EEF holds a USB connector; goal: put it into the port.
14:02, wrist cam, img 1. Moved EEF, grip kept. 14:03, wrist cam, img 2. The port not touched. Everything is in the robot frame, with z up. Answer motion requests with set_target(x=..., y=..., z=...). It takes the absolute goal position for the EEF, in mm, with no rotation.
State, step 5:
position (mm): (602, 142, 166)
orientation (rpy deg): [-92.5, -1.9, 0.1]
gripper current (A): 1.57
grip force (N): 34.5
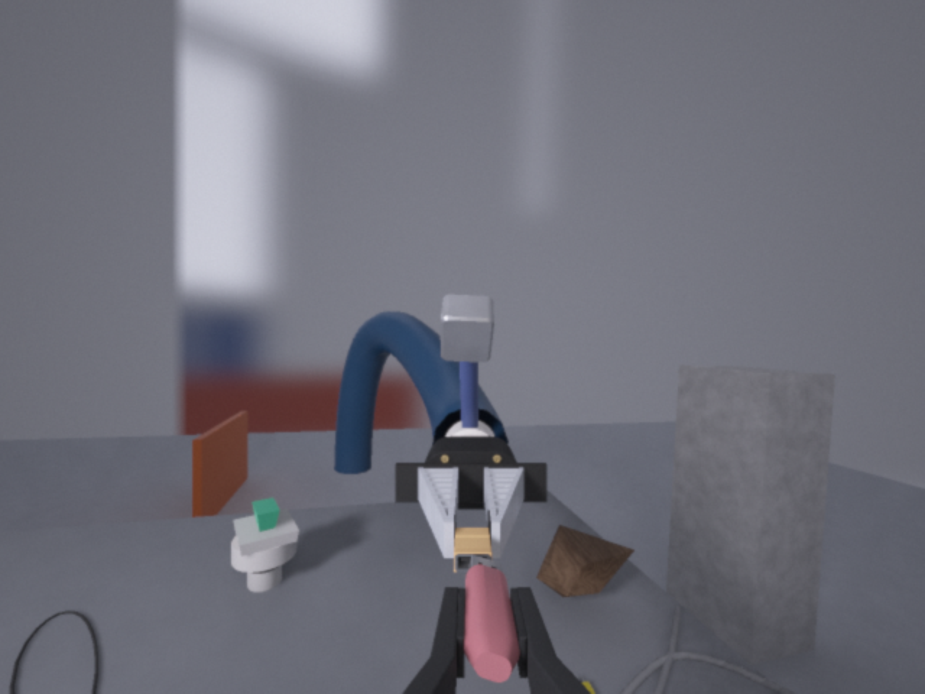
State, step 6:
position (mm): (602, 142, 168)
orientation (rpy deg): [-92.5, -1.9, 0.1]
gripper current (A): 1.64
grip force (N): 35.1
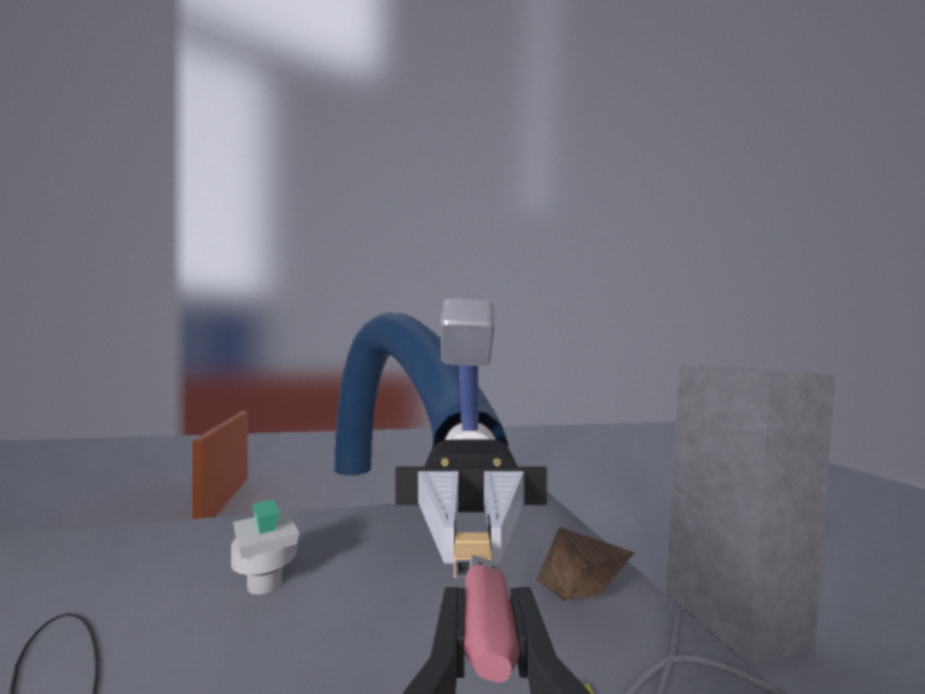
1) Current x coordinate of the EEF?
602

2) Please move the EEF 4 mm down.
set_target(x=602, y=142, z=164)

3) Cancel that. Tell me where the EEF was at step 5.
(602, 142, 166)
